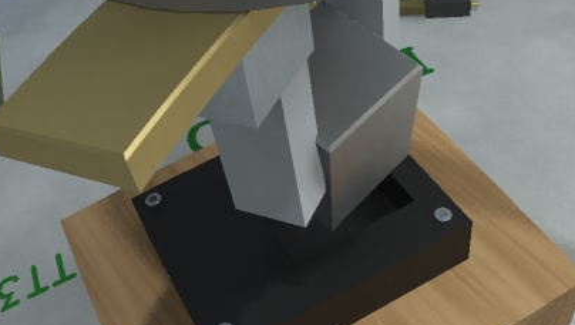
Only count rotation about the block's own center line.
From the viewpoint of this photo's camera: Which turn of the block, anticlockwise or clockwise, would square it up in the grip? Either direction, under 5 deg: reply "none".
Anticlockwise
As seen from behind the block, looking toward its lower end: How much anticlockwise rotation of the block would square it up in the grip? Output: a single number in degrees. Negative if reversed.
19
